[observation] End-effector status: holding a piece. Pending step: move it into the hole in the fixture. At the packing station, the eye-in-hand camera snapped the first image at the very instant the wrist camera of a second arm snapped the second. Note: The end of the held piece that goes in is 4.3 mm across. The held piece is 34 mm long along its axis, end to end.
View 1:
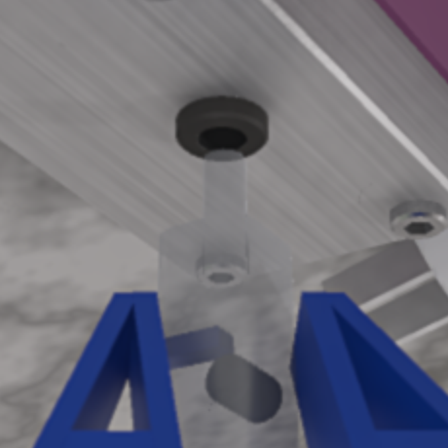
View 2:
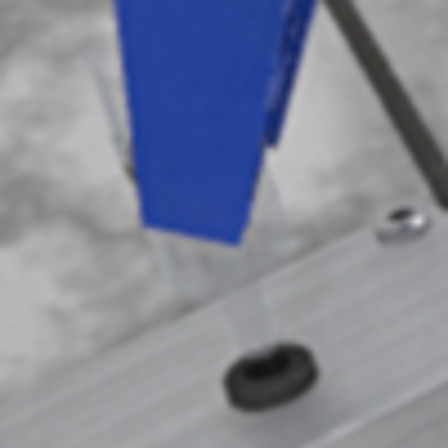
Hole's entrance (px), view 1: (222, 140)
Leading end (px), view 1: (224, 160)
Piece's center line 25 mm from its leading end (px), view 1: (227, 396)
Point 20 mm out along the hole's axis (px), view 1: (222, 321)
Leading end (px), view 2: (260, 346)
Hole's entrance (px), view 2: (266, 366)
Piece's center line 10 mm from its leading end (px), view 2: (229, 260)
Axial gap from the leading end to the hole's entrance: 2.4 mm
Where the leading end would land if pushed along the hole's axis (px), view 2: (267, 366)
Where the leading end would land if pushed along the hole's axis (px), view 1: (223, 139)
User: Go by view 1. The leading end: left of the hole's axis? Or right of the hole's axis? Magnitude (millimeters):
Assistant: Right, 0.2 mm
